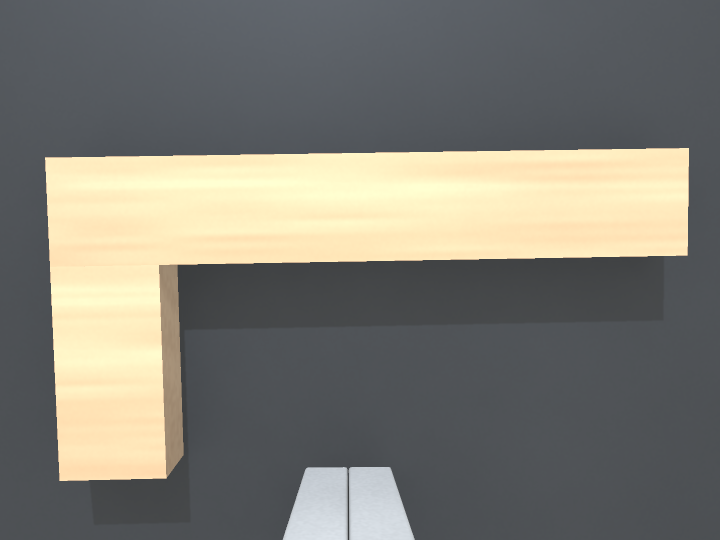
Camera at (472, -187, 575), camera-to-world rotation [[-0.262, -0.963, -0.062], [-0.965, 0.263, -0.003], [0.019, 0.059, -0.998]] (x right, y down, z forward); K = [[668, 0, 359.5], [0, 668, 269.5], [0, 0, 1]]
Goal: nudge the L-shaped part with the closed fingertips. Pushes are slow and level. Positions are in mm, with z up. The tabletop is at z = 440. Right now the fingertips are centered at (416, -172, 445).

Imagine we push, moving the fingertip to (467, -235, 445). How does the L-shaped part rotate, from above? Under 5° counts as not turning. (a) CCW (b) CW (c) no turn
a

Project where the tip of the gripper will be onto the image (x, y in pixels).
(593, 188)

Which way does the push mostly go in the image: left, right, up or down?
up

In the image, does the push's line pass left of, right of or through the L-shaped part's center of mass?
Right of it
